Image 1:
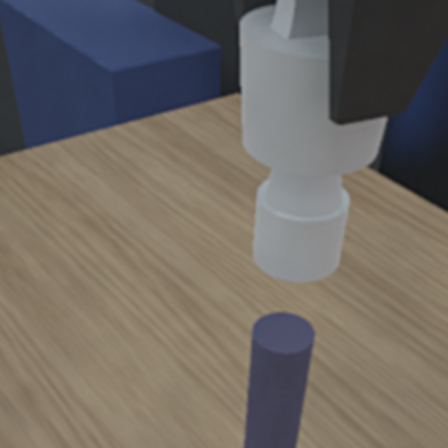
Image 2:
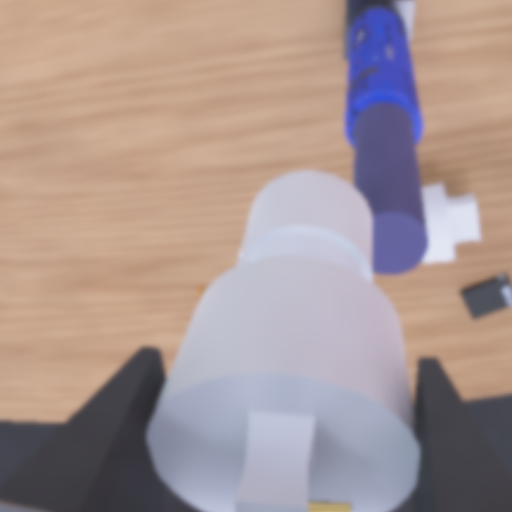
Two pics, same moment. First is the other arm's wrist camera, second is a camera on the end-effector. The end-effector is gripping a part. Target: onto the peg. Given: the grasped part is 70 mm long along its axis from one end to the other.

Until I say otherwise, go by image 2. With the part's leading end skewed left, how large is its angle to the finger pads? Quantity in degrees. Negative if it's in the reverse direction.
0

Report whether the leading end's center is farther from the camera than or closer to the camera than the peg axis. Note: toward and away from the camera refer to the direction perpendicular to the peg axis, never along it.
closer

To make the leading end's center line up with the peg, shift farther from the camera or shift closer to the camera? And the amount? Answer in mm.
12 mm farther

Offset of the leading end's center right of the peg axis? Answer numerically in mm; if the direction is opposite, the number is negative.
-16

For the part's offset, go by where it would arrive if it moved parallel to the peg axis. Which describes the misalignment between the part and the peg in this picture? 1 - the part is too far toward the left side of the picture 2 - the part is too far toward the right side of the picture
1

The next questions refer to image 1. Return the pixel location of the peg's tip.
[283, 332]

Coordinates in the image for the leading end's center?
[295, 257]

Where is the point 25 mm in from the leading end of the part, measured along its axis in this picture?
[306, 171]

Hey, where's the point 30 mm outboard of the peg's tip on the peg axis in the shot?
[295, 232]

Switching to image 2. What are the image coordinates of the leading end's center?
[311, 222]

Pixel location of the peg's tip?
[390, 244]

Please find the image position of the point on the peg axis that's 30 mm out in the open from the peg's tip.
[394, 341]

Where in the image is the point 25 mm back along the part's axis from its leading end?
[300, 307]

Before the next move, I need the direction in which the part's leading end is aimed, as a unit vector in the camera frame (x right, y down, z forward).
[0.03, -0.41, 0.91]

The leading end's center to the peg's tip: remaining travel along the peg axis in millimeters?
10 mm

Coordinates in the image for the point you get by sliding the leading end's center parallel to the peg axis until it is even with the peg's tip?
[314, 195]

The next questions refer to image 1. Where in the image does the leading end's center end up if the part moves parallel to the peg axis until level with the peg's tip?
[292, 286]
